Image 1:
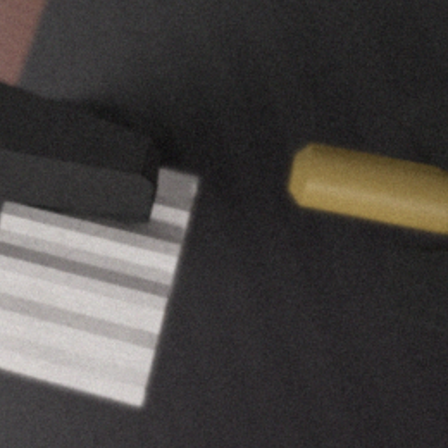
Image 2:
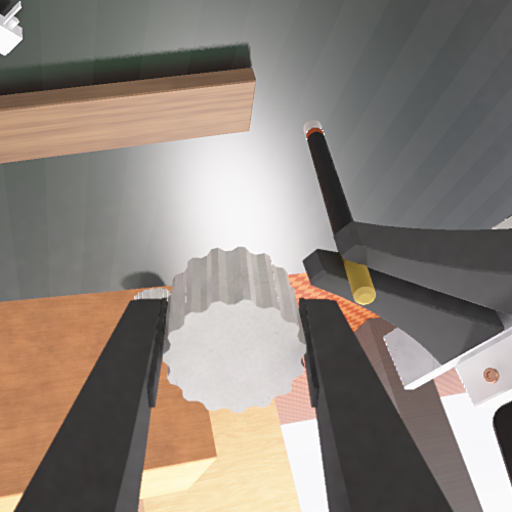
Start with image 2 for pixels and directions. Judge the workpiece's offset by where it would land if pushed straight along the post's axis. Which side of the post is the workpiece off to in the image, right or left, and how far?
Left, 29.2 mm

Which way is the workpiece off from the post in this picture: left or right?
left

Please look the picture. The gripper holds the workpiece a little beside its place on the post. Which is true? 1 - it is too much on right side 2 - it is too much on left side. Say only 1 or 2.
2

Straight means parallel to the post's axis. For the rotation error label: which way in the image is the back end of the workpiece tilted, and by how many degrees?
Right, 2°

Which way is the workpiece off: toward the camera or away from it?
Toward the camera, 11.3 mm.

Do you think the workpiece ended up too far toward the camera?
Yes

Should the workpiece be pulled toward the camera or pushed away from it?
pushed
